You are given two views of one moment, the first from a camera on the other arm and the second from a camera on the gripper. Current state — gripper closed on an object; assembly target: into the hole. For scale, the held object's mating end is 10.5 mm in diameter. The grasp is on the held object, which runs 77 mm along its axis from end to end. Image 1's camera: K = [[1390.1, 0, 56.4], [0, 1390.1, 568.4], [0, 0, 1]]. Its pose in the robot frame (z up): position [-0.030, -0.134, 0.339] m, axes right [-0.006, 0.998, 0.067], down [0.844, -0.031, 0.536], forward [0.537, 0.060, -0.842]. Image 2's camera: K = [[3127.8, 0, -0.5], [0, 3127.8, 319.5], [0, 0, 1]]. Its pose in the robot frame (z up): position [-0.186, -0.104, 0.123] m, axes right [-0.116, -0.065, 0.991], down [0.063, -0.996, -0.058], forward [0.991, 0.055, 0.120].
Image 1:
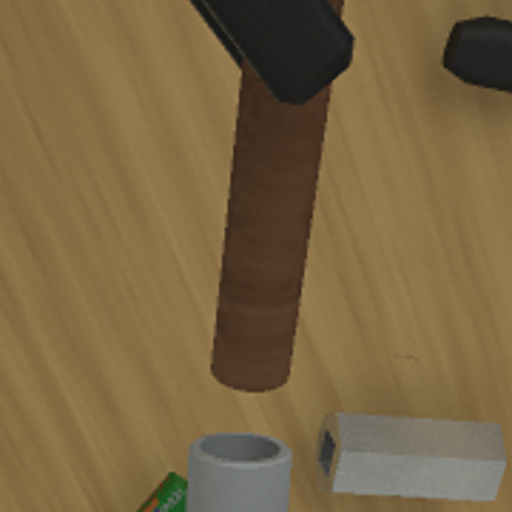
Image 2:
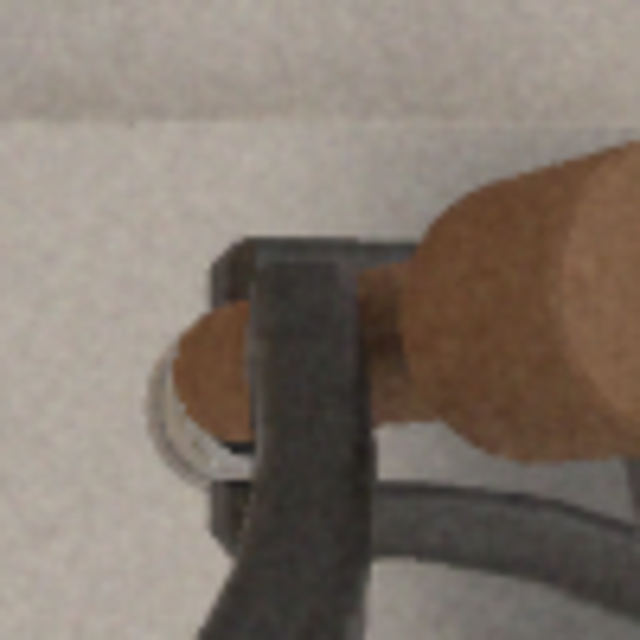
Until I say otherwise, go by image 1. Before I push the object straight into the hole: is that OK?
No. Tilt the object's rear end 3° left and 15° farther from the camera, pivoting on its tip. Move the object 0.7 mm left and 2.4 mm closer to the camera. Then push it straight in.
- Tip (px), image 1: (249, 371)
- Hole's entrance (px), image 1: (240, 447)
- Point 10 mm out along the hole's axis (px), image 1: (244, 376)
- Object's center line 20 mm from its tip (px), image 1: (267, 234)
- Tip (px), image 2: (239, 373)
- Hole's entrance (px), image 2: (261, 391)
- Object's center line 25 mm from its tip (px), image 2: (354, 352)
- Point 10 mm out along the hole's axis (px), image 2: (269, 386)
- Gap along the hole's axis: 10.0 mm
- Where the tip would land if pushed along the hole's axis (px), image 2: (233, 378)
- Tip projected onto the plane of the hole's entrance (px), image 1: (245, 441)
